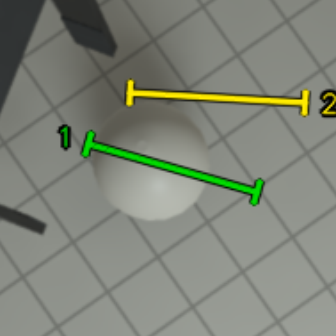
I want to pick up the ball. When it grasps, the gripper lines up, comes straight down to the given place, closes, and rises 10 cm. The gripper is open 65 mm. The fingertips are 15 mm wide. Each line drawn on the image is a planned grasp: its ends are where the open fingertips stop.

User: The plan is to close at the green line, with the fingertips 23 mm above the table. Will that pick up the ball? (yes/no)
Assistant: yes
